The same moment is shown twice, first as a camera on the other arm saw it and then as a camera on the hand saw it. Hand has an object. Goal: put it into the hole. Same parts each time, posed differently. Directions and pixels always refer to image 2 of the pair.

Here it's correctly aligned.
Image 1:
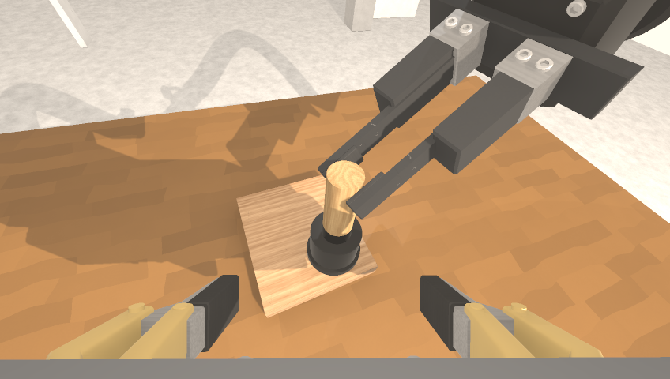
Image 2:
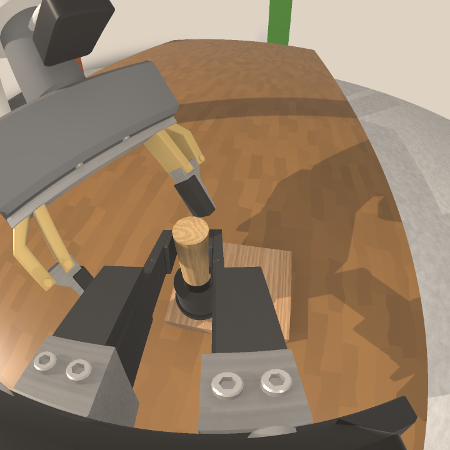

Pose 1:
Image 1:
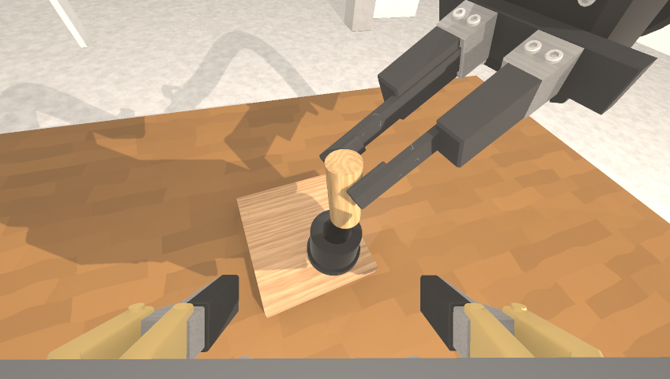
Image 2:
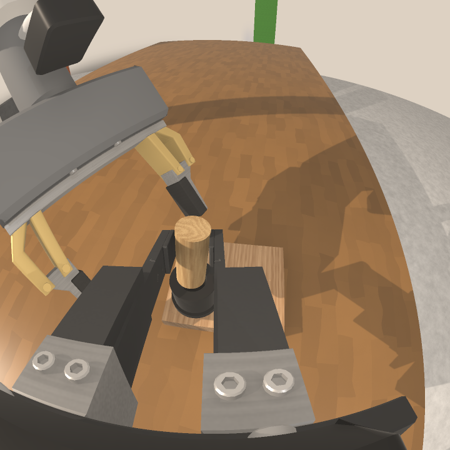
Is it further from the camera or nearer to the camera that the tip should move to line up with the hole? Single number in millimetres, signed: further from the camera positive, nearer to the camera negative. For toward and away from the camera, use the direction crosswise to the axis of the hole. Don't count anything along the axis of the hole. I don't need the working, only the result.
4.4
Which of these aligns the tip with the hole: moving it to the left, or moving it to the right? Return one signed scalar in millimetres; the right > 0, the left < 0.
0.8

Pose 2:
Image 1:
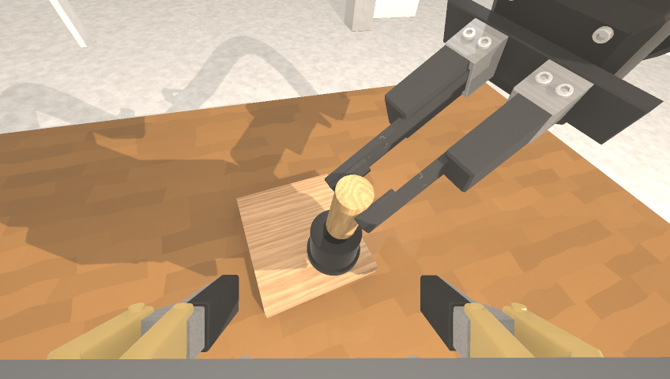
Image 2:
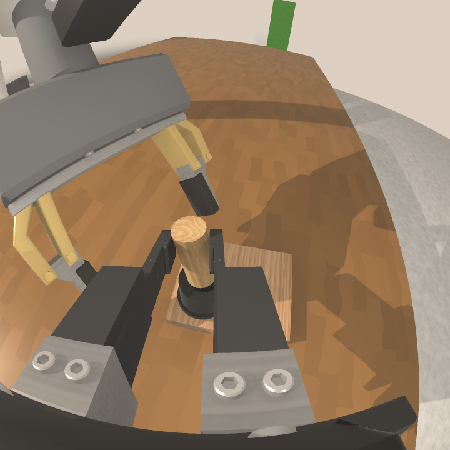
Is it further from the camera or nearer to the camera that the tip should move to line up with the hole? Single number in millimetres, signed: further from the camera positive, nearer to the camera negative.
1.4
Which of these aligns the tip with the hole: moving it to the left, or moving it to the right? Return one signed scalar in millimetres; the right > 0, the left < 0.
1.2

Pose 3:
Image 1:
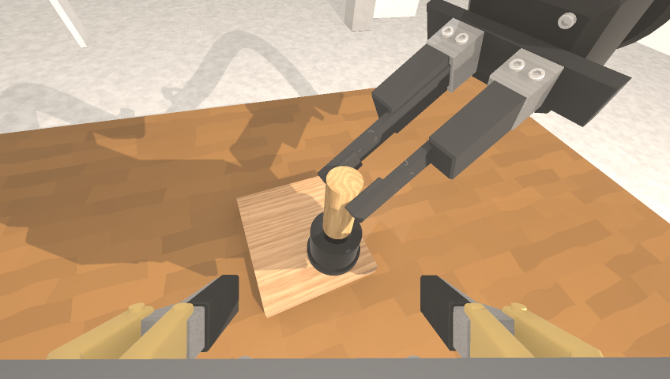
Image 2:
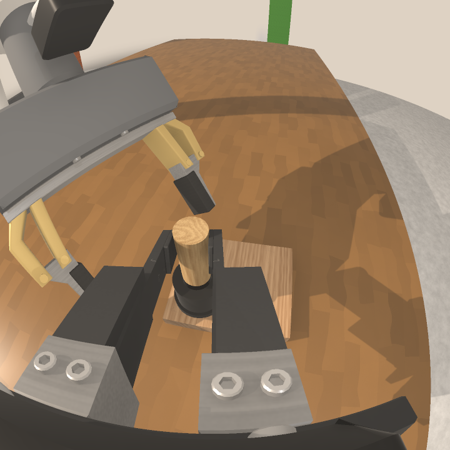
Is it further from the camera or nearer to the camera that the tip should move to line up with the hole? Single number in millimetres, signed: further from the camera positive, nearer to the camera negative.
0.2
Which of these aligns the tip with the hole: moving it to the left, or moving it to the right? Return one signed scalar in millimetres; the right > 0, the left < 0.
-0.1

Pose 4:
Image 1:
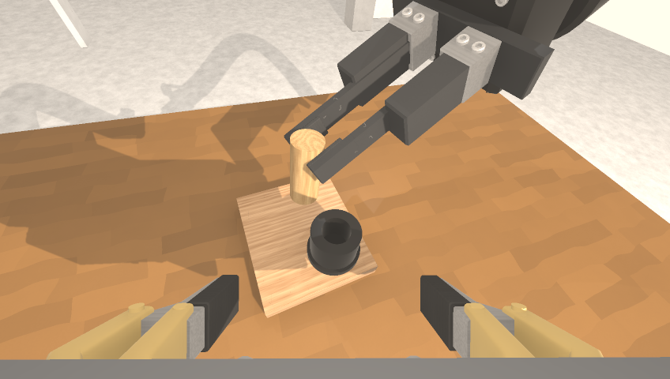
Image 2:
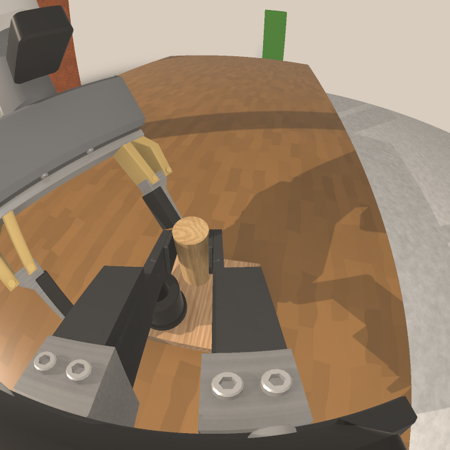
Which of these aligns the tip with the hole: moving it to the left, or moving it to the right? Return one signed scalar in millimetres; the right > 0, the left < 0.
-26.3
